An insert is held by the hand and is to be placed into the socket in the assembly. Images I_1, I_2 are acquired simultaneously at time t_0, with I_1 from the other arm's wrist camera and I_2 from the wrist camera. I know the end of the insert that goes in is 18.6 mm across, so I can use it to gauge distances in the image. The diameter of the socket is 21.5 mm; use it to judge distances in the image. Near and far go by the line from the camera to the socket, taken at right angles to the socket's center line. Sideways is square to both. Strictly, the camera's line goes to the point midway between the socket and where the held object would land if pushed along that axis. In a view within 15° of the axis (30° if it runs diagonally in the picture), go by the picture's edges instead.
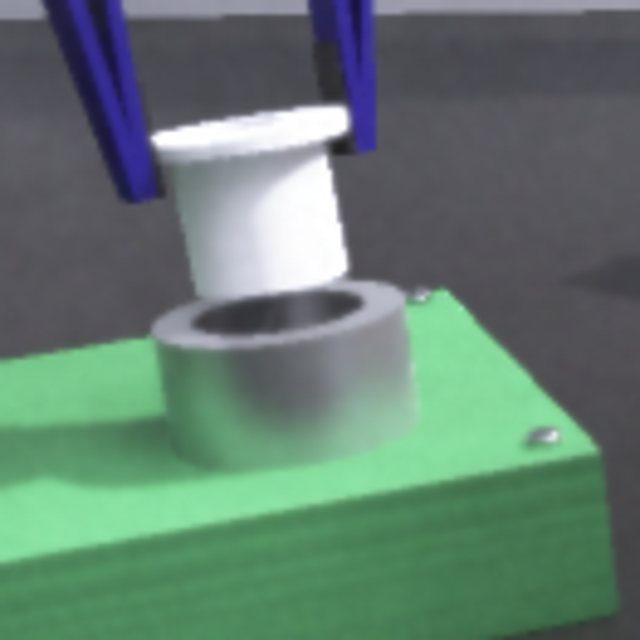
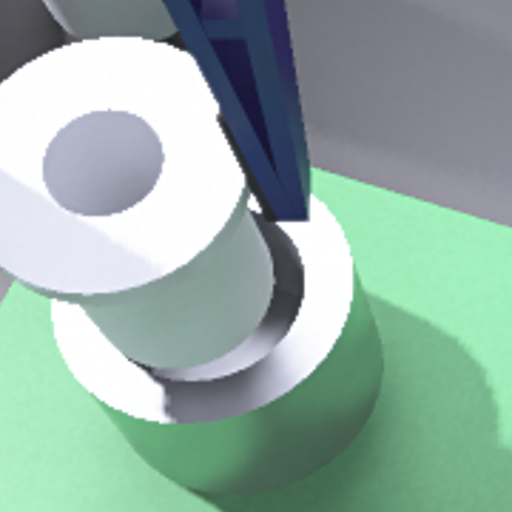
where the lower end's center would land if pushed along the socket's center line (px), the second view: [193, 305]
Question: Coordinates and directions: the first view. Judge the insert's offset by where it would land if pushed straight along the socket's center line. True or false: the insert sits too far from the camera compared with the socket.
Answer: True
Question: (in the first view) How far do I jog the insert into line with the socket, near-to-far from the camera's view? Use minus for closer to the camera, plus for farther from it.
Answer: -2 mm
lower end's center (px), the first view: [272, 280]
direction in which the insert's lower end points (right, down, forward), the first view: [0.14, 0.95, 0.28]
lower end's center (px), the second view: [181, 284]
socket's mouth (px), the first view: [278, 312]
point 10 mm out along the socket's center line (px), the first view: [266, 233]
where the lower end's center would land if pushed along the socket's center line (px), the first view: [276, 308]
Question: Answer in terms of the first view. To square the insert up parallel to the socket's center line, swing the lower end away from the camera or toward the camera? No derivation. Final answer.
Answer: away
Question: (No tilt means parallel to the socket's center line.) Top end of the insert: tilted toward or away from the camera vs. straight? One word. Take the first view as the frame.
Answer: away
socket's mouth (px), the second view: [202, 289]
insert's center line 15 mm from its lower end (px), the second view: [122, 192]
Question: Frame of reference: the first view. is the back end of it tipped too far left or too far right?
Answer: left
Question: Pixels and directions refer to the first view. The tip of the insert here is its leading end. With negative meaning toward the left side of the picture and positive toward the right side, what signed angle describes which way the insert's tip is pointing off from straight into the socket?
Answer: +2°
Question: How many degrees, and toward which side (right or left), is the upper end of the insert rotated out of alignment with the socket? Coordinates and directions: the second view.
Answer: 2° to the left
